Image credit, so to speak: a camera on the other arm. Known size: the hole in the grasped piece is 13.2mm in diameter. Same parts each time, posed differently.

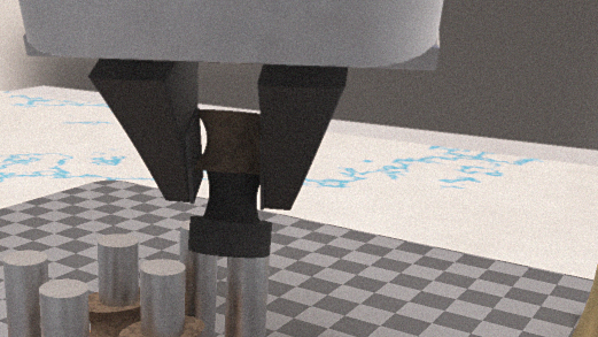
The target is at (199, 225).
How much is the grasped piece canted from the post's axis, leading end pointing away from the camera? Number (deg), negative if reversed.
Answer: -13

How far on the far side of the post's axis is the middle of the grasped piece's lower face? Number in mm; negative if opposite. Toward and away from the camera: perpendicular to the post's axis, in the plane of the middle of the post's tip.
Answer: -32.9

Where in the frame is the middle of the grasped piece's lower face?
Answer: (228, 252)

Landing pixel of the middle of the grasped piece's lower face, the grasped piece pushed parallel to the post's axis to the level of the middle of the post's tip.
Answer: (228, 261)

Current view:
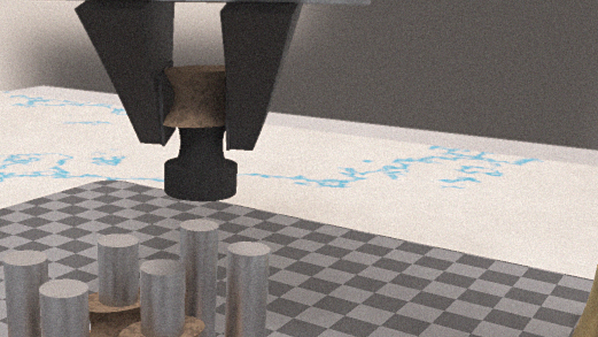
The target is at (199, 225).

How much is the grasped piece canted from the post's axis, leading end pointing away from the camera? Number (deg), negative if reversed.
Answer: 0

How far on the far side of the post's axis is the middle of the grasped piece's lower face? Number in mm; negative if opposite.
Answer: 0.0

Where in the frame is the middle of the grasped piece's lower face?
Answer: (200, 191)

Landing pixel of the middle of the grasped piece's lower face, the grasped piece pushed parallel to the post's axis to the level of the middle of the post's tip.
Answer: (199, 225)

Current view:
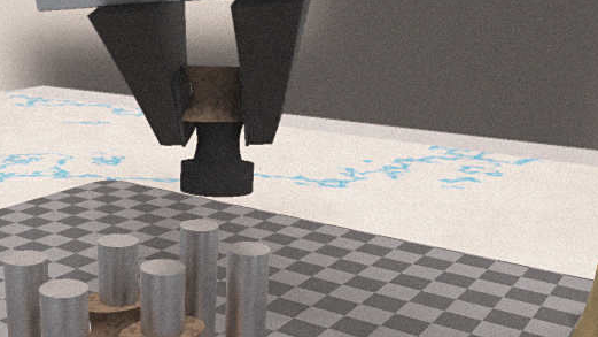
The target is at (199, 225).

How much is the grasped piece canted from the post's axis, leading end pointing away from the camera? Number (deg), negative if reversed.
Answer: -6

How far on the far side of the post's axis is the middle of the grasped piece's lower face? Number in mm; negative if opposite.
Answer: -0.9

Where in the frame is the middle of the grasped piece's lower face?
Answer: (216, 191)

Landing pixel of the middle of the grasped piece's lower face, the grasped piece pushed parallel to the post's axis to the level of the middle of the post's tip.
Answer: (215, 226)

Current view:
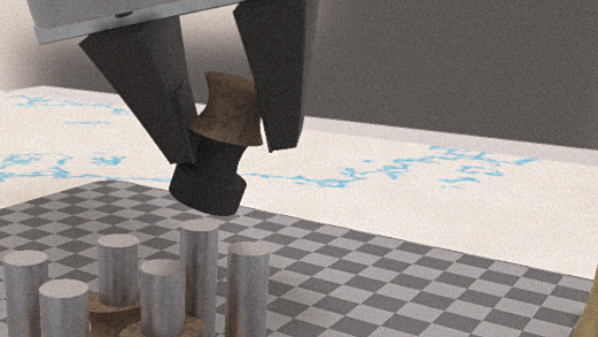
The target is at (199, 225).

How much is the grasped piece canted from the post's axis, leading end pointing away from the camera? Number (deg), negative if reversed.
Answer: 5

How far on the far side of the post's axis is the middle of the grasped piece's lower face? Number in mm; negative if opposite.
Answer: -2.1

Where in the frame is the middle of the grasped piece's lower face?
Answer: (202, 199)

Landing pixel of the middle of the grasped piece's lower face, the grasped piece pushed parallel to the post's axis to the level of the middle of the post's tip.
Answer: (202, 227)

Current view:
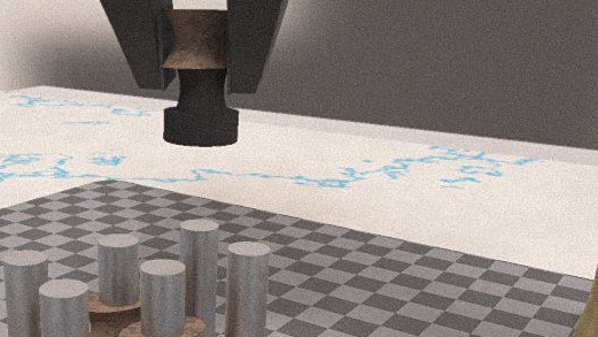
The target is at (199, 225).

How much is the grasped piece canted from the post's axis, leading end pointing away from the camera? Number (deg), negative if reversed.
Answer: -1

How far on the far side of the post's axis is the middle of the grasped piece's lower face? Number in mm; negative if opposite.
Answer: -1.6

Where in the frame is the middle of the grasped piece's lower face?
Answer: (200, 140)

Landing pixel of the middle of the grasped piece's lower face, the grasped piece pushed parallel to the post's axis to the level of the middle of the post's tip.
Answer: (198, 226)

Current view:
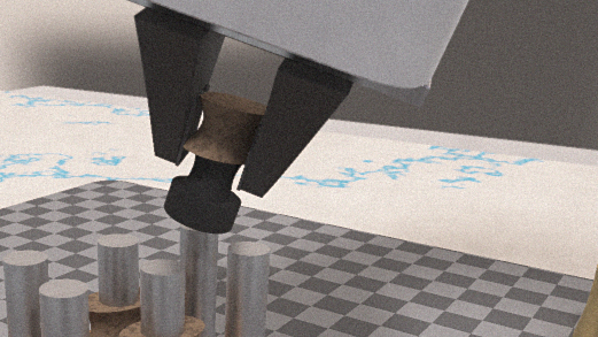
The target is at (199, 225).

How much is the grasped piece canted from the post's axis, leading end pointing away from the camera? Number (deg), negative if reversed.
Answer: 4

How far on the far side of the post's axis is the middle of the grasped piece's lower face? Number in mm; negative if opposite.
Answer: -2.5

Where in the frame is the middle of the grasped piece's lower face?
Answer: (197, 217)

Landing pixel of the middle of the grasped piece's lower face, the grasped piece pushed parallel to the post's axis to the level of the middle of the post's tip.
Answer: (197, 227)

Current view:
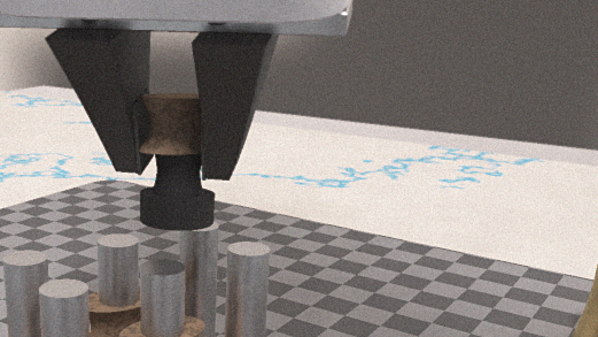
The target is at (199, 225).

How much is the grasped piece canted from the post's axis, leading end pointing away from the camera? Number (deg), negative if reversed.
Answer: -4

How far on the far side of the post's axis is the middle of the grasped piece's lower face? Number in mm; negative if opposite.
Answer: -9.3

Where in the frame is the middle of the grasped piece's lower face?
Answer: (176, 221)

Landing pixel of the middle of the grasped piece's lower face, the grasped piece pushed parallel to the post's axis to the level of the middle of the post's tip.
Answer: (176, 233)

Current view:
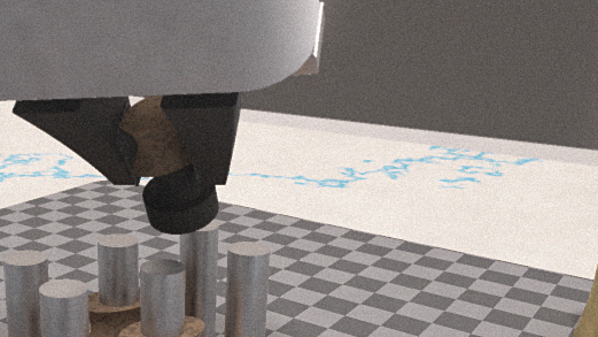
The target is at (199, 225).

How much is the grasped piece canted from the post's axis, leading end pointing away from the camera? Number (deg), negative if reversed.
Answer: 22

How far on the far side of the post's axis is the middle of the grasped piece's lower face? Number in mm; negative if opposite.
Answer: -1.6

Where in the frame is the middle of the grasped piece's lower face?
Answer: (183, 211)

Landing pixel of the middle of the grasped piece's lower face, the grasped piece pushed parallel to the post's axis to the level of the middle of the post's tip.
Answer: (183, 226)
